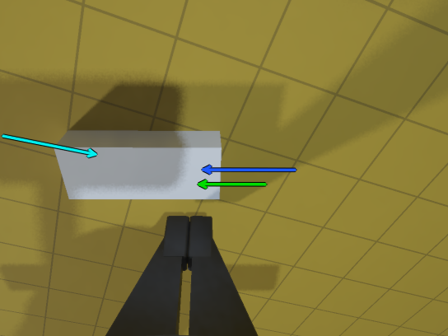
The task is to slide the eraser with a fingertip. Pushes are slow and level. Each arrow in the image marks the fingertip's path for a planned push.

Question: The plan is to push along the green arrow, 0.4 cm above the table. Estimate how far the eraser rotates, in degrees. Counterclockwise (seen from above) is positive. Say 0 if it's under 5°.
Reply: -9
